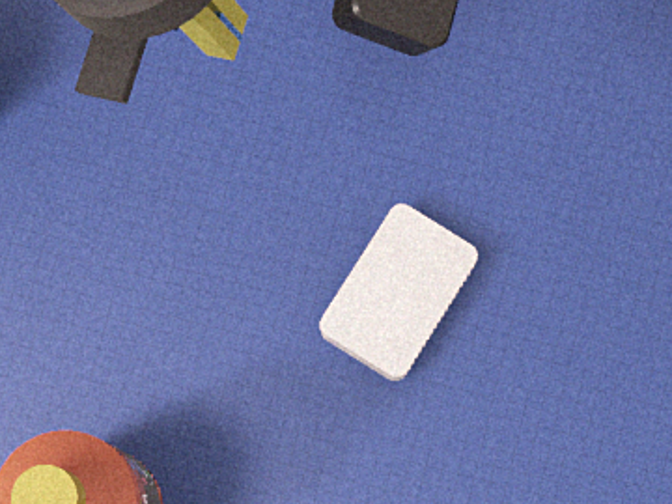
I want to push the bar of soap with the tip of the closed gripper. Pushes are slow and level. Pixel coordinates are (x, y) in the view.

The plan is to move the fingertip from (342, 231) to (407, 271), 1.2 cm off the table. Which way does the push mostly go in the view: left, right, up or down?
right

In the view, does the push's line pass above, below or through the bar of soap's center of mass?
Above it

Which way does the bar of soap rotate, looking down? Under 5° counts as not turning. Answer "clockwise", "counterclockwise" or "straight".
clockwise
